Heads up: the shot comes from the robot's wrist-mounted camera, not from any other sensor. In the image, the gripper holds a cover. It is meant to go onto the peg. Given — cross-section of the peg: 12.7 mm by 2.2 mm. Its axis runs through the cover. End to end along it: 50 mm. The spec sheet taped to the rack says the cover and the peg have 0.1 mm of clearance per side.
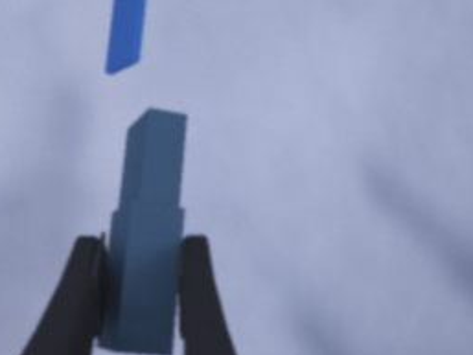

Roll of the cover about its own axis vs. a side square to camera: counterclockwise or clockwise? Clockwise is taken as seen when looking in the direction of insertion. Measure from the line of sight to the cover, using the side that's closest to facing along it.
Clockwise

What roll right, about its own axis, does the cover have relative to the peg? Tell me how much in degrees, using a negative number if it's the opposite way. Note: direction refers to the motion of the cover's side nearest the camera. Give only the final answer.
-16

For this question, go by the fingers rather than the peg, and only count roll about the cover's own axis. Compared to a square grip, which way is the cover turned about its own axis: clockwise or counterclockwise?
Clockwise

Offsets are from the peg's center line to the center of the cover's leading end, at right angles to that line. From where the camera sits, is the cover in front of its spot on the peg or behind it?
behind

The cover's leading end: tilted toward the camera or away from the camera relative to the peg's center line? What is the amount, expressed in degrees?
2° away

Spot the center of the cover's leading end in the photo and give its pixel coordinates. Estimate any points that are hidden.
(156, 121)

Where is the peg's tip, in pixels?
(121, 69)

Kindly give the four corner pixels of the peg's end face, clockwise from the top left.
(107, 74), (132, 62), (136, 63), (111, 75)

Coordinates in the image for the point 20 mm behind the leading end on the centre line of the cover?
(147, 208)

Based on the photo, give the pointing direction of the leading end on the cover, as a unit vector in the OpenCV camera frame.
[0.09, -0.95, 0.30]

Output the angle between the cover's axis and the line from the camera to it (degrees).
74

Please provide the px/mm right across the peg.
4.4

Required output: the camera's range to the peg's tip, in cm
15.7 cm

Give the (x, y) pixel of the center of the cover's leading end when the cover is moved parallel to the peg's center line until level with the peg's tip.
(160, 76)
